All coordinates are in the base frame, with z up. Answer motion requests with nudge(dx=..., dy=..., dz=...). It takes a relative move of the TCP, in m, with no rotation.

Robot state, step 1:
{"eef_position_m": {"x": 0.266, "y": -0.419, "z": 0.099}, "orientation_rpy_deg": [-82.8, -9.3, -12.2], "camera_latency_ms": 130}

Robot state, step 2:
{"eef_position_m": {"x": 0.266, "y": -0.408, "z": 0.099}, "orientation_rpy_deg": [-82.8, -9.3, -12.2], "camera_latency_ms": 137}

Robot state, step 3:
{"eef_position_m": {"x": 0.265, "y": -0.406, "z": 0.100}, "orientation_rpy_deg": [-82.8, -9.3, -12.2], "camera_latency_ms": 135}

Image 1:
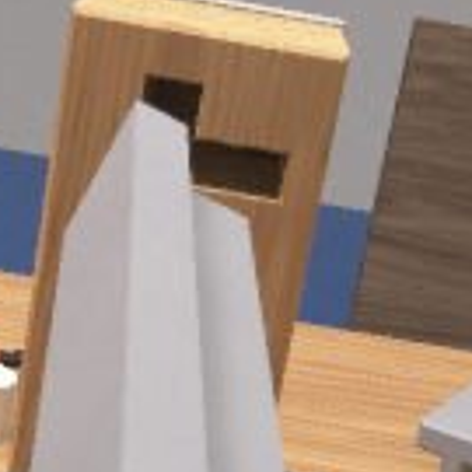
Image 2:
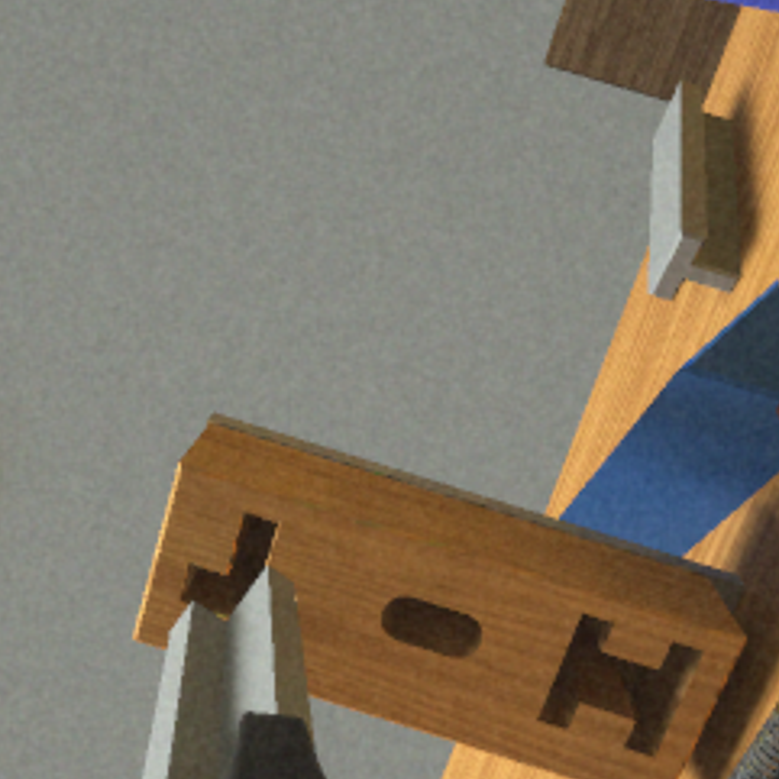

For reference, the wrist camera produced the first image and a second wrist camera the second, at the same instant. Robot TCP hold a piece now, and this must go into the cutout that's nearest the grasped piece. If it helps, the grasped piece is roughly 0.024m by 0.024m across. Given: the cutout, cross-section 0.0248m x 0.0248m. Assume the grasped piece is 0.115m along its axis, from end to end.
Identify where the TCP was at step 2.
{"x": 0.266, "y": -0.408, "z": 0.099}
